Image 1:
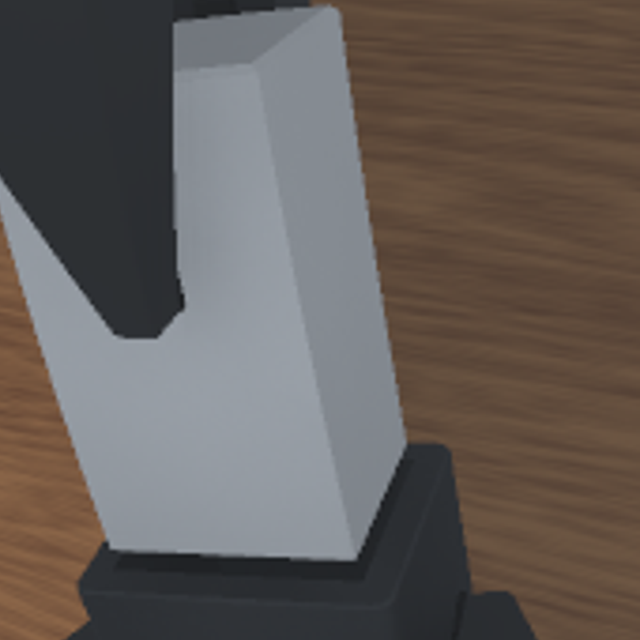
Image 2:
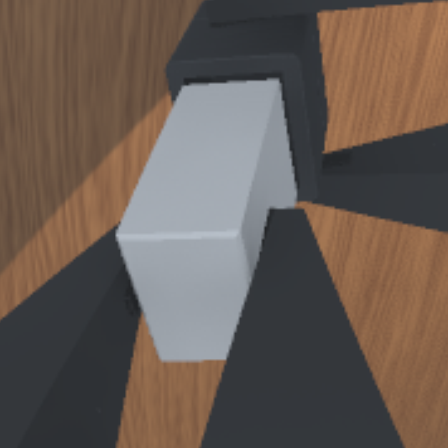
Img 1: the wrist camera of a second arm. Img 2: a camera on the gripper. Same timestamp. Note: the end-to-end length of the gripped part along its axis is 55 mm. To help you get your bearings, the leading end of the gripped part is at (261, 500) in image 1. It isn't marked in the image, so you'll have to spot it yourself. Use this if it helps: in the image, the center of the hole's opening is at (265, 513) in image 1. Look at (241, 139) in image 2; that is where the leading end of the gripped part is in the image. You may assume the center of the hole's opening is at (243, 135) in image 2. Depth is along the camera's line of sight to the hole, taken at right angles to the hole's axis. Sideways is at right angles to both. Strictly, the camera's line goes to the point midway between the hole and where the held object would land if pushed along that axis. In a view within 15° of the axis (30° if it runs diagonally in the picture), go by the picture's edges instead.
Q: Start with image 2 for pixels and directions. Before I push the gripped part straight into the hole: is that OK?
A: Yes. It's lined up and straight, so guide it straight in.
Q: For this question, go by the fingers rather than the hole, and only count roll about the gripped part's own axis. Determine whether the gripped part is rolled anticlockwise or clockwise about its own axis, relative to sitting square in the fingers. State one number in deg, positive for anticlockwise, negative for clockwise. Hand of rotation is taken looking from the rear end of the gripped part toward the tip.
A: 0
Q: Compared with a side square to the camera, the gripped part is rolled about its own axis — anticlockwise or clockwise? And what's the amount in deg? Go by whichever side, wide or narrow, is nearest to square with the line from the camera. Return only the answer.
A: 24° anticlockwise
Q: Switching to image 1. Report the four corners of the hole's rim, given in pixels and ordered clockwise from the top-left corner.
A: (185, 456), (414, 459), (363, 581), (112, 569)
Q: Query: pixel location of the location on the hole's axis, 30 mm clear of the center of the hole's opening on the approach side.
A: (207, 288)
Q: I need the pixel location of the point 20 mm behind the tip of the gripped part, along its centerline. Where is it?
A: (223, 354)
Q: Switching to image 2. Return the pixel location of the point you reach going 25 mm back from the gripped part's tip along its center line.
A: (223, 203)
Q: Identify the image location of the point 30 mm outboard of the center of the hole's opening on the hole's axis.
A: (220, 212)
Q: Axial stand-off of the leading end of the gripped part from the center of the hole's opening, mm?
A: 1.9 mm
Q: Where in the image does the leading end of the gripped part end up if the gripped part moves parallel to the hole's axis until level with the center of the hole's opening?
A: (243, 135)
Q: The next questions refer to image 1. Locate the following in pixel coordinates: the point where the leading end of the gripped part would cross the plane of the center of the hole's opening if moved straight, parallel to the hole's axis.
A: (265, 513)
